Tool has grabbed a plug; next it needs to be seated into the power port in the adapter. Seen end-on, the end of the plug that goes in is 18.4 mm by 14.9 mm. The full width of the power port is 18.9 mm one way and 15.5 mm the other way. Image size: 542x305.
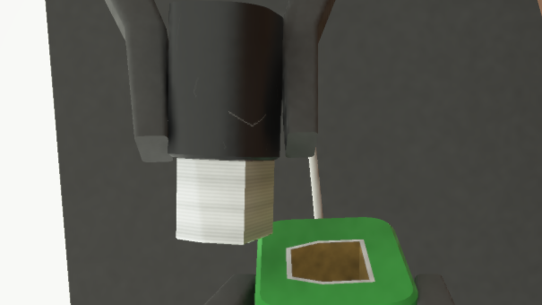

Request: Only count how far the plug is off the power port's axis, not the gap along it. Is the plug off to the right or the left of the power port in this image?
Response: The left

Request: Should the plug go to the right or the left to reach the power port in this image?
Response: The right

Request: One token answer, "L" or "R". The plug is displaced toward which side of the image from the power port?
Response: L

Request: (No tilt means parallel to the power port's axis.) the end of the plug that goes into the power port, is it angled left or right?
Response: left

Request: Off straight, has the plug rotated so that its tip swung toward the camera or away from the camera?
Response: Toward the camera

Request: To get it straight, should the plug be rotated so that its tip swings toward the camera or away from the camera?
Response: Away from the camera
